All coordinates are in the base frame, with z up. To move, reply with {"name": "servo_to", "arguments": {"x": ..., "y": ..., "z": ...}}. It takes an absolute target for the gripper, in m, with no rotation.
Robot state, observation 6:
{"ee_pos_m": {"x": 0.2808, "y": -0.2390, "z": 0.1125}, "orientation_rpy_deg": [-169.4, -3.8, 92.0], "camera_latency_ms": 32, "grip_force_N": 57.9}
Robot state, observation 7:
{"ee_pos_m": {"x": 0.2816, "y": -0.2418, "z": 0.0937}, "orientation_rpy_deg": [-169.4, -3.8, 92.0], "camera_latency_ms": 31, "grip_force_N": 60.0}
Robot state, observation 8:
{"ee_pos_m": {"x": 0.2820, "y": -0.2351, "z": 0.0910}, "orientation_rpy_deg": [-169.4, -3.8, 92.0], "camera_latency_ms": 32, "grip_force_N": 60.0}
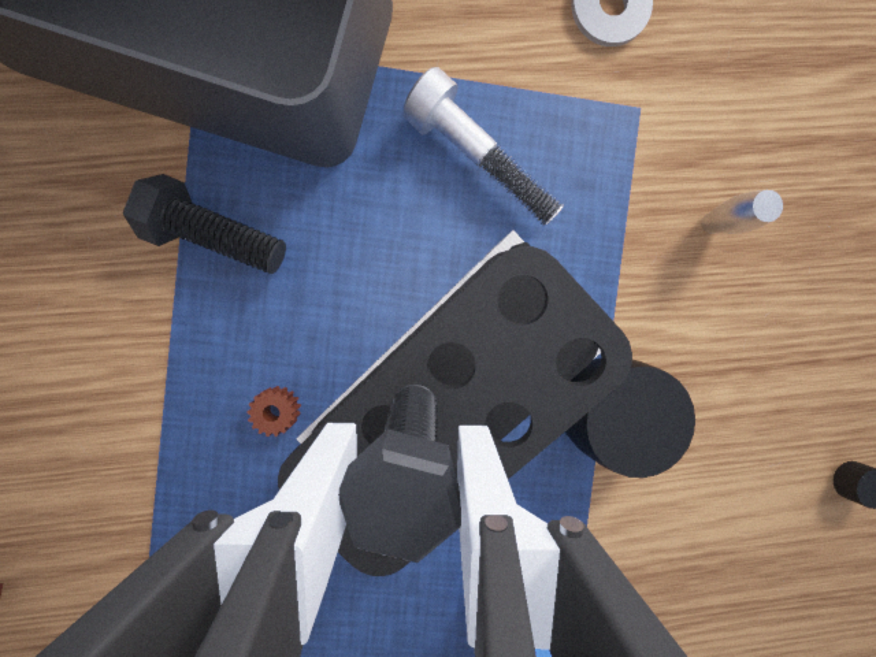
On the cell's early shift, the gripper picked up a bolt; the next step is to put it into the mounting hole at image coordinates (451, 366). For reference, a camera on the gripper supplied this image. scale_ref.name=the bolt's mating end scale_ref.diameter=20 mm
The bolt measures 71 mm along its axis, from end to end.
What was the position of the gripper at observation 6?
{"x": 0.2808, "y": -0.2390, "z": 0.1125}
